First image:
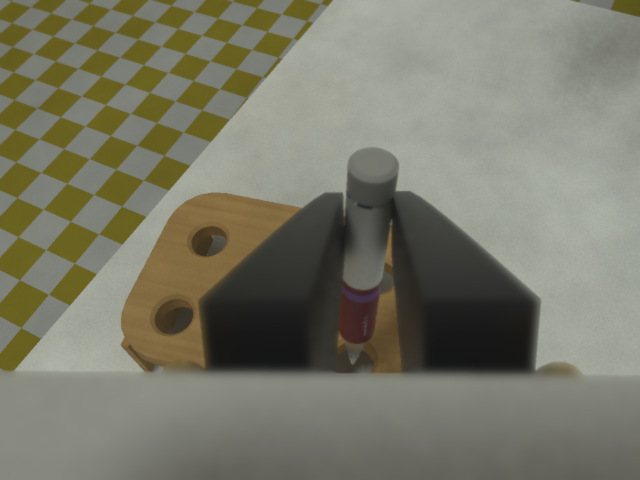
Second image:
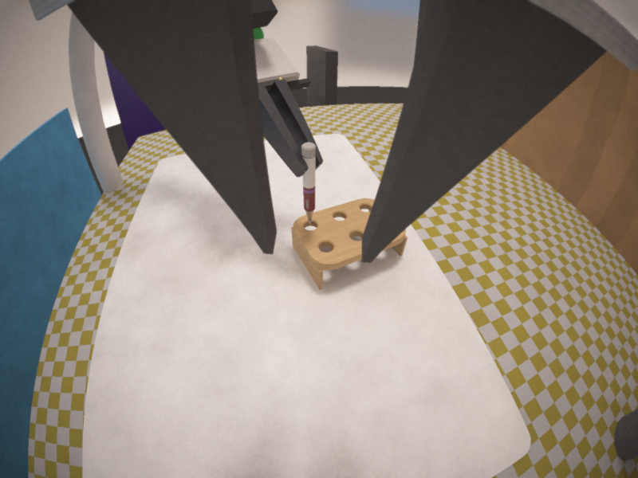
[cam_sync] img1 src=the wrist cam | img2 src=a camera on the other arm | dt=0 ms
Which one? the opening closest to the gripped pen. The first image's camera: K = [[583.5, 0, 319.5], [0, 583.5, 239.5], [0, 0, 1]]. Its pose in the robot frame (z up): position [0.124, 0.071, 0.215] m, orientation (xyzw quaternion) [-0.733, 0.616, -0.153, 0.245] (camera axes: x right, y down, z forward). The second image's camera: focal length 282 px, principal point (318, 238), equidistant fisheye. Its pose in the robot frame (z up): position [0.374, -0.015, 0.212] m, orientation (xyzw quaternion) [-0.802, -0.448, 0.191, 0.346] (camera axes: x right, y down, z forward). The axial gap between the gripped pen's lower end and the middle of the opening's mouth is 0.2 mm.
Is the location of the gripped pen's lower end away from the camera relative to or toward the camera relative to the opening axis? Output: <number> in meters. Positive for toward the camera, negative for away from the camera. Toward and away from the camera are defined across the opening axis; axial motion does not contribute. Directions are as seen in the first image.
0.0012
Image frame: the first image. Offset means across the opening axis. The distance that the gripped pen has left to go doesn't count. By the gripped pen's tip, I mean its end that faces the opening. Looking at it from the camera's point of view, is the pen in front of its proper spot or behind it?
front
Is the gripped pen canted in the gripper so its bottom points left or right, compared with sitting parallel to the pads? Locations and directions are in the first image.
left
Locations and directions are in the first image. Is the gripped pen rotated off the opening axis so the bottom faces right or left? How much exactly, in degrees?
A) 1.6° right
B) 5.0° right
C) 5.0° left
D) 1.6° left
C
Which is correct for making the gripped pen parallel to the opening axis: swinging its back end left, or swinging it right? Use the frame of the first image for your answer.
left
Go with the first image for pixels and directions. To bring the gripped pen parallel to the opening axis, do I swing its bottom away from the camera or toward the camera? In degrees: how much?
5.6° away
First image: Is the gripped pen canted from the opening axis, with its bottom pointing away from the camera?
no
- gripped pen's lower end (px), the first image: (352, 362)
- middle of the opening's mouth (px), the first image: (353, 359)
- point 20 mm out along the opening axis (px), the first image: (350, 334)
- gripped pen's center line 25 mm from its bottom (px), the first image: (356, 322)
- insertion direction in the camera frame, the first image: [0.08, 0.55, 0.83]
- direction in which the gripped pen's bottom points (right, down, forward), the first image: [-0.01, 0.63, 0.78]
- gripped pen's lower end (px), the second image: (309, 223)
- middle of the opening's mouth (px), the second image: (310, 224)
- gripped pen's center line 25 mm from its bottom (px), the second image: (309, 205)
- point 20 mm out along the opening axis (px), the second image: (310, 208)
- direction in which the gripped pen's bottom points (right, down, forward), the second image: [-0.01, 0.63, 0.78]
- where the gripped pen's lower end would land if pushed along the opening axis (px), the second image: (309, 224)
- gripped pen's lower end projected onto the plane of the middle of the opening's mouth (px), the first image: (352, 363)
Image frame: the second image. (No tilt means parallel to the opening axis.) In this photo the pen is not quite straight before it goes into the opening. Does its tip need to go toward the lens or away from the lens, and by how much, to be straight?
Toward the lens, 7.5°
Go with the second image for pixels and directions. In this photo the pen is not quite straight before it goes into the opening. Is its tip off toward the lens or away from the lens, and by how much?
Away from the lens, 7.5°
